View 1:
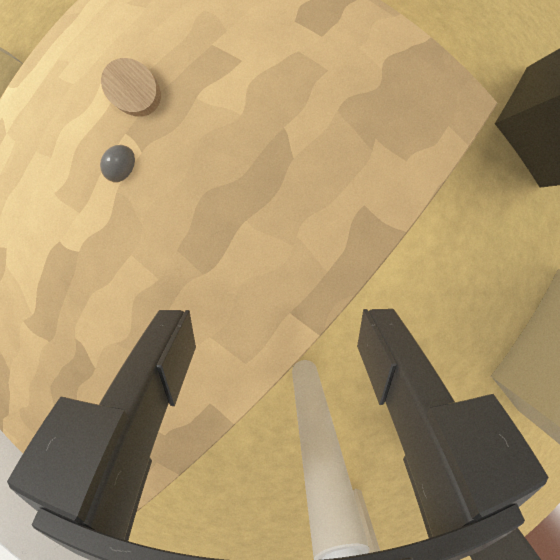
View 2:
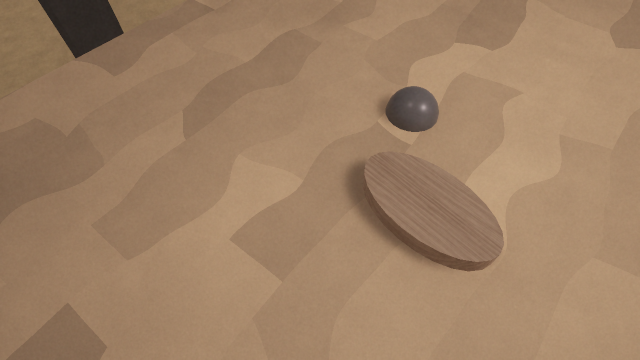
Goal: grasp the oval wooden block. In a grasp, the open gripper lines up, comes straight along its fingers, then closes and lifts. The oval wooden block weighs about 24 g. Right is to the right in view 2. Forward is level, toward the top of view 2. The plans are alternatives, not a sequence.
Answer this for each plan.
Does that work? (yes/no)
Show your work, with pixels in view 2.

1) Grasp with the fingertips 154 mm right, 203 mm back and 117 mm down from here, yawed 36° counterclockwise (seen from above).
Open fingertips: (397, 259) and (489, 187)
Their height above the table: 8 mm
Way in: clear.
The fingers overlap it by 7 mm from their tips.
Width at the pads: 47 mm
Once gripped, the pads press on it head-on.
Weight: about 24 g
Center of mass: (426, 206)
The pads can hold that.
Answer: yes

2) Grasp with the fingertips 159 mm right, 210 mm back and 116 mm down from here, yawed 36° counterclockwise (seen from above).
Open fingertips: (409, 271) and (502, 196)
Their height above the table: 9 mm
Way in: clear.
The fingers overlap it by 6 mm from their tips.
Width at the pads: 45 mm
Once gripped, the pads press on it about 10° from head-on.
Weight: about 24 g
Center of mass: (426, 206)
The pads can hold that.
Answer: yes
